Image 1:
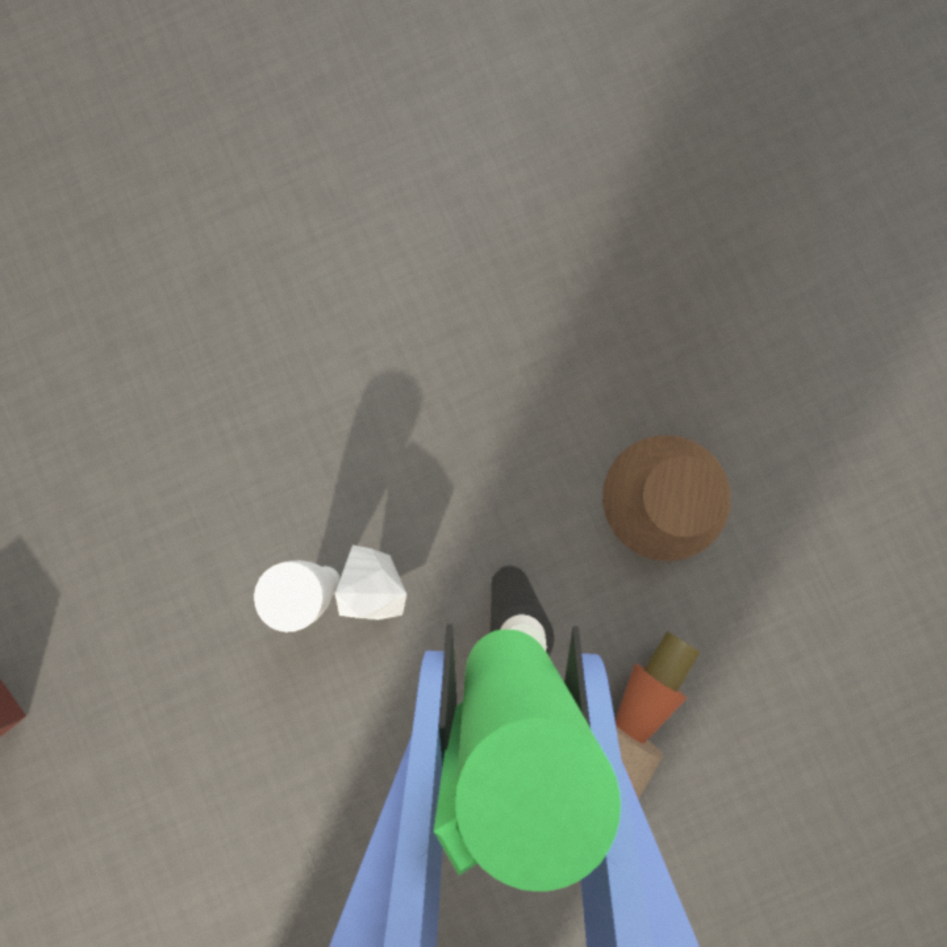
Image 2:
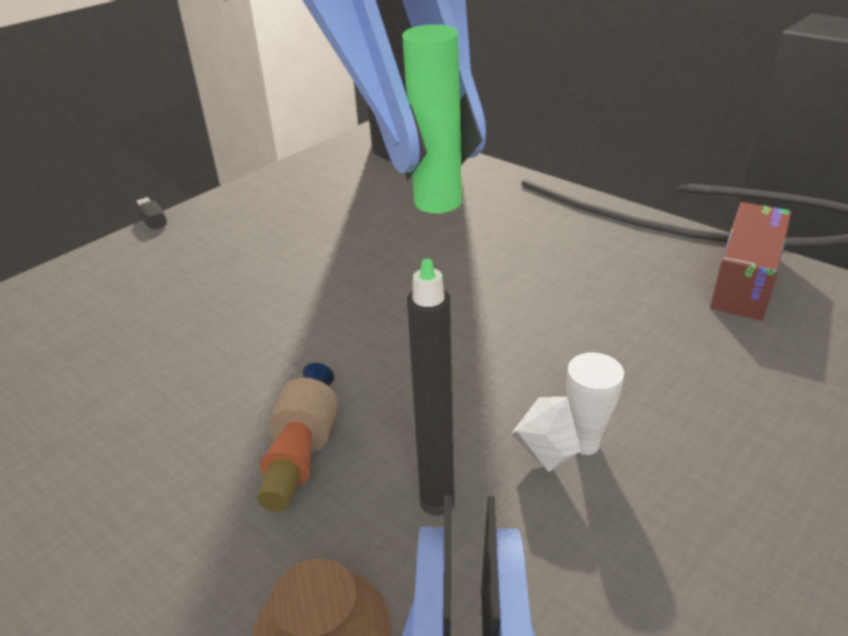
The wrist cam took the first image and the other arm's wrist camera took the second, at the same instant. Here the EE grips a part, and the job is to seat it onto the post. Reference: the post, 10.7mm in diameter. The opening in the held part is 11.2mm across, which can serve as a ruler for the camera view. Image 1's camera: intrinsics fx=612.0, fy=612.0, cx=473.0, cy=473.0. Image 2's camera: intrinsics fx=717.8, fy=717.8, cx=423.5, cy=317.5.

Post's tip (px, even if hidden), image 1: (525, 652)
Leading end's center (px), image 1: (508, 672)
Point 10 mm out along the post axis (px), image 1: (527, 664)
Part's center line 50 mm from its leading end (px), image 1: (537, 800)
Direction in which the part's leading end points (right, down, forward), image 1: [0.00, 0.09, 1.00]
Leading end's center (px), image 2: (438, 201)
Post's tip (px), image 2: (426, 261)
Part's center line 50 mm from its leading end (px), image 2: (430, 36)
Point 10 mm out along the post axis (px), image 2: (425, 235)
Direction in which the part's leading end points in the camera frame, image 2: [0.05, 0.77, 0.63]
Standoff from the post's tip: 21.7 mm
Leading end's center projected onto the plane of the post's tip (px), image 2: (439, 260)
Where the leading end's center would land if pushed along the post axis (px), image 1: (505, 645)
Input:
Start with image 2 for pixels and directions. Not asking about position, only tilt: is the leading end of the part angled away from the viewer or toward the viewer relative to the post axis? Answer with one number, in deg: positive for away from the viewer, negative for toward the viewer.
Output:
2
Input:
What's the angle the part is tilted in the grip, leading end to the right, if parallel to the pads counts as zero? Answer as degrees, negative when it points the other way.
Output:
2
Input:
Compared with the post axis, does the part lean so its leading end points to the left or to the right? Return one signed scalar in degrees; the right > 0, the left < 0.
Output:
1
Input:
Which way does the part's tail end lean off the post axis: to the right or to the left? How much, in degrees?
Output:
Left, 1 degree
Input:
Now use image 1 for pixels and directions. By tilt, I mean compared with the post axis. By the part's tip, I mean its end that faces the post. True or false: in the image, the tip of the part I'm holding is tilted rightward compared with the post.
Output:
False
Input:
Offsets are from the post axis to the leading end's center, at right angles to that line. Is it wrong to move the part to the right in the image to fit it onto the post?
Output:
No
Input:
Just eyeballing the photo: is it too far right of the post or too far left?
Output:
It's too far left.
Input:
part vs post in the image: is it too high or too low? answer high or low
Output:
high
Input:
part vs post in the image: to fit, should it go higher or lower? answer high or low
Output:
low
